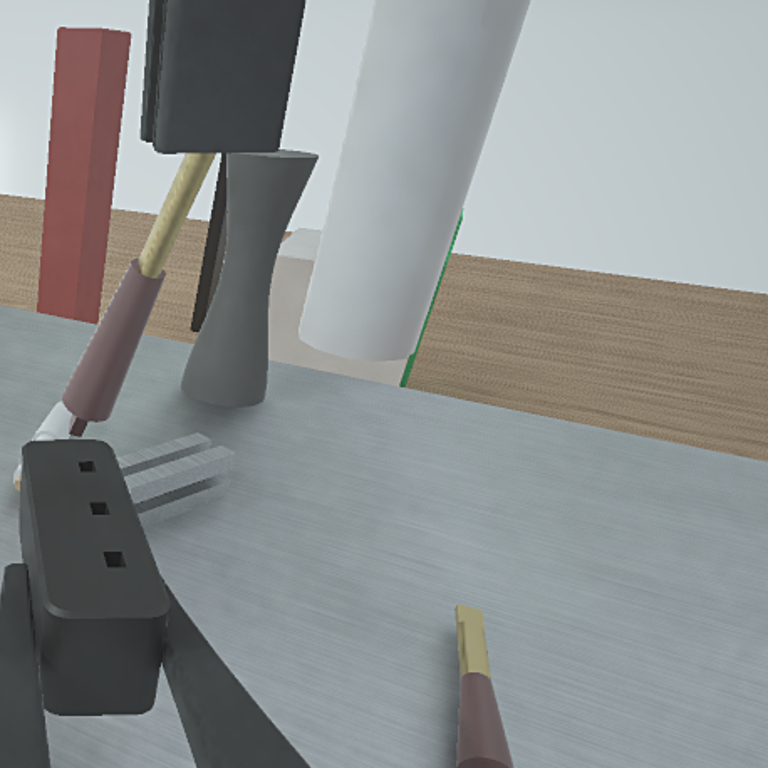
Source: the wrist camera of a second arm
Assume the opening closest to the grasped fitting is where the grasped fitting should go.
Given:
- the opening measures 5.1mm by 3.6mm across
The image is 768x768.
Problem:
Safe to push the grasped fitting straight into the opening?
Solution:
Not yet. Swing the grasped fitting's rear end 16° left and 12° to the far side, pivoting on its leading end. Turn it 5° counterclockwise, as seen from its rear end. Move the grasped fitting 3.4 mm right and 3.7 mm to the near side. Then push it straight in.
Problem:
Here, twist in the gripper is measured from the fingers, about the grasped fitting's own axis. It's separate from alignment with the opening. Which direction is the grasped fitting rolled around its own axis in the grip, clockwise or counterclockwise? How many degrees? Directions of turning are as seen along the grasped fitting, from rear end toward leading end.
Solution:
Hard to tell from this view: probably between 14° clockwise and 26° counterclockwise. A closer look or another angle would help.
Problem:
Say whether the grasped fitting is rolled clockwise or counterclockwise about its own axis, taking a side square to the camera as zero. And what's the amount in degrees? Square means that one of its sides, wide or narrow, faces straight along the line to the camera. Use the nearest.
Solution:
Unclear from this view: probably between 6° clockwise and 35° counterclockwise. A closer look or another angle would help.
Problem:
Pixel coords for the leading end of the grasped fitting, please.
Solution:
(74, 430)
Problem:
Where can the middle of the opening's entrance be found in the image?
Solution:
(87, 466)
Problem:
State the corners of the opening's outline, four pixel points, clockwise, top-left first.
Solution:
(78, 461), (93, 461), (96, 472), (81, 472)
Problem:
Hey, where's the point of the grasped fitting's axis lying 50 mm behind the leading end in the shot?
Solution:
(164, 232)
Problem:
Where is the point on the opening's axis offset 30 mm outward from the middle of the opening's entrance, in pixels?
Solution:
(97, 342)
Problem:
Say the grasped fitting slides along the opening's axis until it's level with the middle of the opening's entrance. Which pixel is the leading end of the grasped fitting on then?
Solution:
(72, 458)
